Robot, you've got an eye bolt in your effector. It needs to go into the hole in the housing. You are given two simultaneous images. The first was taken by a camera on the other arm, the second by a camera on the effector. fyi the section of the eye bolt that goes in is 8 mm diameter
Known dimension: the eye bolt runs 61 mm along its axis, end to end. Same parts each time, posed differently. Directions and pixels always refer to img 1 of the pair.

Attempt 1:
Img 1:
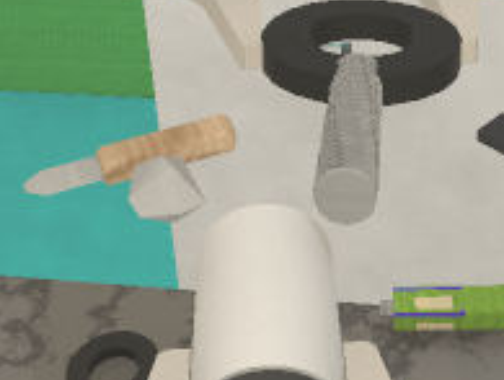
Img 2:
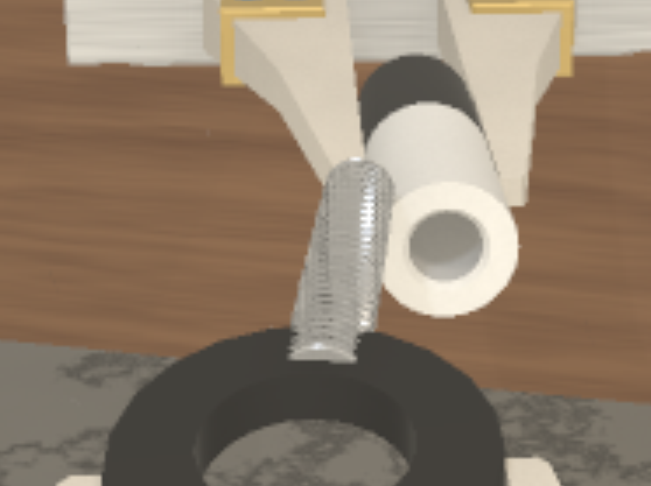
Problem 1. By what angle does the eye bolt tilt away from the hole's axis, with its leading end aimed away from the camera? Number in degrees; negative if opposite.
-6

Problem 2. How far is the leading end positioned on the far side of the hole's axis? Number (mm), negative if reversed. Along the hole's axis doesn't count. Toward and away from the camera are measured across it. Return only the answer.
-8

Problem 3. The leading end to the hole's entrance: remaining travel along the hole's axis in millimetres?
1 mm

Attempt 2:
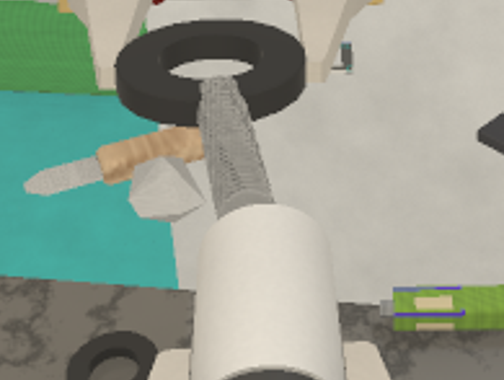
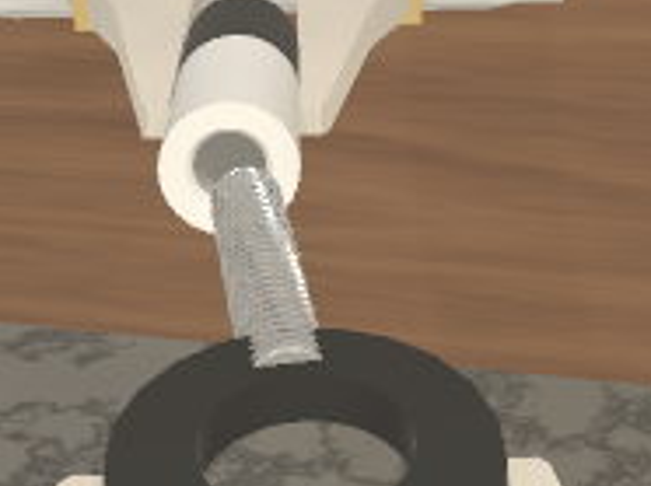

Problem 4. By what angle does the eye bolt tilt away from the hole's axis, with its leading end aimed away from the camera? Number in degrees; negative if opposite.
-5

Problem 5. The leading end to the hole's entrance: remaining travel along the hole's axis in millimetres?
8 mm

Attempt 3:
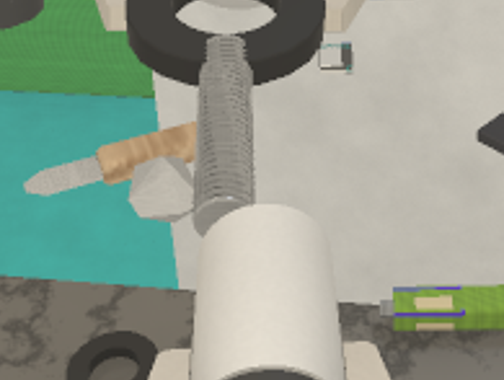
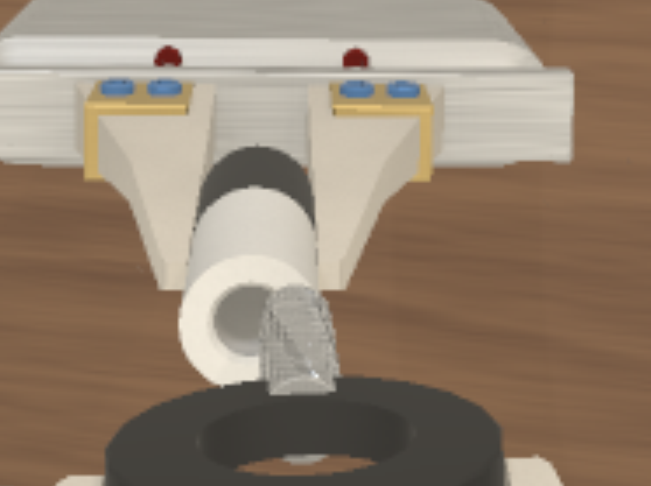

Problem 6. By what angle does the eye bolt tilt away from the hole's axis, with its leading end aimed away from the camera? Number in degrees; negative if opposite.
8

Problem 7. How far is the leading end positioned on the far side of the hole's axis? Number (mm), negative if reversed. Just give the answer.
-2

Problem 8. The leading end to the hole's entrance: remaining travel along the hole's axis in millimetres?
4 mm

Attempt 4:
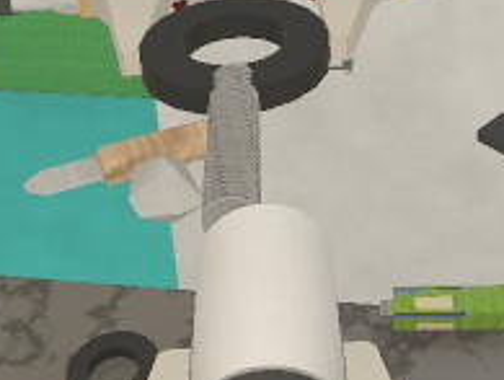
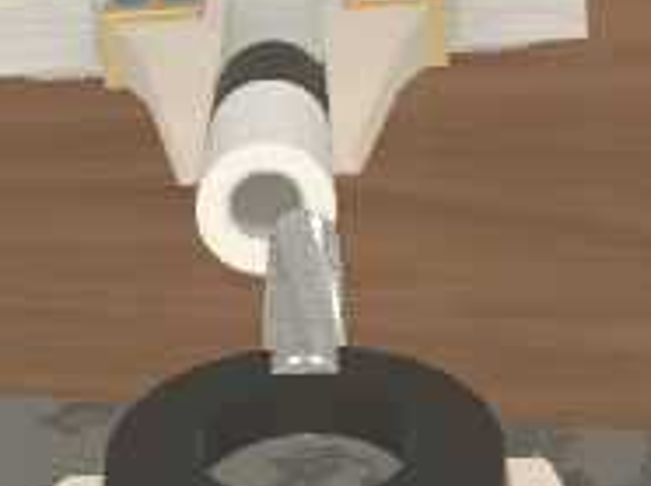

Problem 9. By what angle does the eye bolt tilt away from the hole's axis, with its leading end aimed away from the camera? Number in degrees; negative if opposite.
0

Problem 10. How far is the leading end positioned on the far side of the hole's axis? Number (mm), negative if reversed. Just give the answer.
1

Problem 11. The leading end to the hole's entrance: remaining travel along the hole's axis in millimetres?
8 mm

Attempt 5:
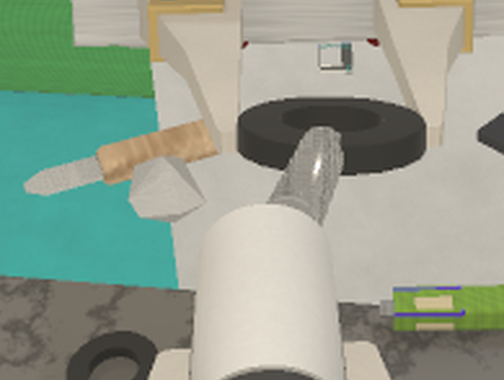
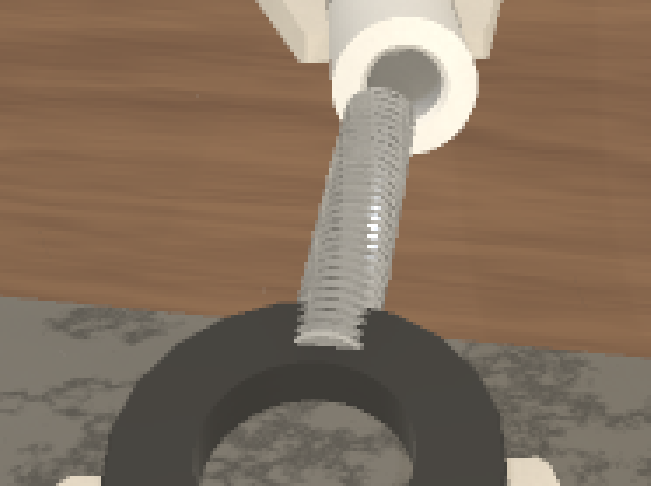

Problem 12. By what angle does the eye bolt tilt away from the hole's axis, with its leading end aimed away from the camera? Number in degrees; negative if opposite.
-19

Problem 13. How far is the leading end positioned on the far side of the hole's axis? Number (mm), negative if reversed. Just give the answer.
1

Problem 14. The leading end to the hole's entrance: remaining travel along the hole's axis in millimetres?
7 mm
